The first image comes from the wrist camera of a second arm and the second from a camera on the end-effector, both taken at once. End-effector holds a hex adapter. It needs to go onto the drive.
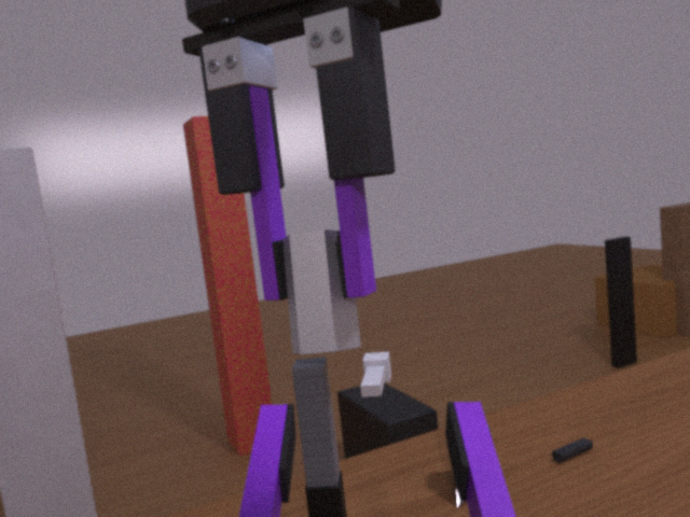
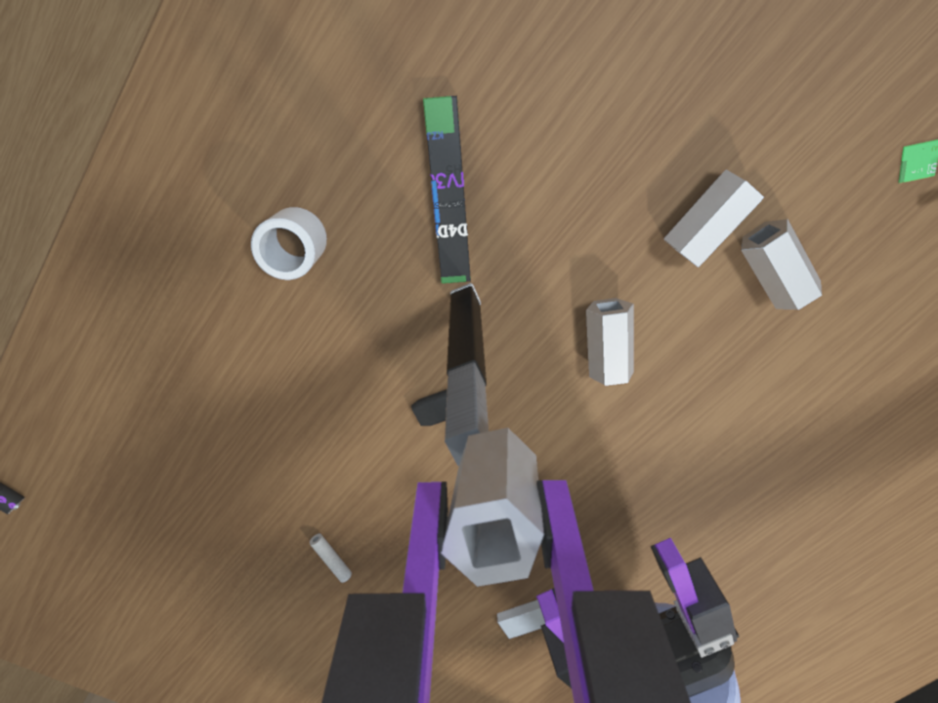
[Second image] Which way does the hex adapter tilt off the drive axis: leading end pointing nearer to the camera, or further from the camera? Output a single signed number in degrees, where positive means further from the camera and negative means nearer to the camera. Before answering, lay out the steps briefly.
If it were straight, the hex adapter would be seen about 38° from end-on
It's seen about 27° from end-on
Its rear end leans 38 - 27 = 11° nearer to the camera, so its leading end points further from the camera
Answer: +11

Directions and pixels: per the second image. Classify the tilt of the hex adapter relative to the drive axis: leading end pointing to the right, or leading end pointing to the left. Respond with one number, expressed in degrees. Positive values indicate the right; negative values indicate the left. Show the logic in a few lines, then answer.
Leading end at (496, 462)
30 mm back along its center line: (493, 511)
If it were straight, that would be at (502, 527)
The difference has a component of 8.1 px to the left
At about 3.46 px/mm, that's 8.1 / 3.46 = 2.3 mm
Its rear end leans asin(2.3 / 30) = 4° that way, so its leading end points to the right
Answer: +4

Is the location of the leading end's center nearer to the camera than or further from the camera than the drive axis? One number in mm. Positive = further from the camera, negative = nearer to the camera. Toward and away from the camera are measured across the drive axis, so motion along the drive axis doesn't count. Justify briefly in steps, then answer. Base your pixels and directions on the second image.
The second image: leading end at (496, 462), drive at (467, 447)
The first image: leading end at (326, 350), drive at (309, 362)
Let g be the gap along the axis, d the offset away from the second image's camera, and s the offset to the right in the second image
s ≈ 9.6 mm
In the second image it looks 5.2 mm out along the axis: 0.59 g + 0.8 d - 0.03 s = 5.2
In the first image it looks 3.7 mm out along the axis: 0.96 g - 0.25 d - 0.14 s = 3.7
Solving: g = 5.9 mm, d = 2.5 mm
Answer: +2.5

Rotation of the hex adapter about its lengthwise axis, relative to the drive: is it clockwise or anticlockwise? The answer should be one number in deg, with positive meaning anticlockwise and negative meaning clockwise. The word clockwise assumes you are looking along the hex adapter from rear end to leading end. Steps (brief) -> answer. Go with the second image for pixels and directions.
Across its leading end, its midline runs from (460, 470) to (533, 455)
Matched to the drive, that would run from (461, 474) to (531, 450)
So it's rolled about 8° clockwise
Answer: -8

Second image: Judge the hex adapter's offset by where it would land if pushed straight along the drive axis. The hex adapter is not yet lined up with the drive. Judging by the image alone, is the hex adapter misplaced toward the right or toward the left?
Toward the right

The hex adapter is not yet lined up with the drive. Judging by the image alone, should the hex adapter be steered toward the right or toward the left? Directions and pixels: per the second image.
Toward the left
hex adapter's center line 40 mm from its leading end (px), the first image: (316, 249)
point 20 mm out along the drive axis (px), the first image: (303, 314)
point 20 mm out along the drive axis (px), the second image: (468, 486)
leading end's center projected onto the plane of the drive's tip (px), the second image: (495, 452)
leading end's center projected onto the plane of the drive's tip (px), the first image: (328, 365)

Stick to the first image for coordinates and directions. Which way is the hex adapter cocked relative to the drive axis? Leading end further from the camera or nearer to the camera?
nearer

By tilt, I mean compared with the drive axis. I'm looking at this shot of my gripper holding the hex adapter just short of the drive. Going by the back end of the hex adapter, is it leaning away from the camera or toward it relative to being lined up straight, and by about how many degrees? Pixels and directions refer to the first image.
Away from the camera, 12°
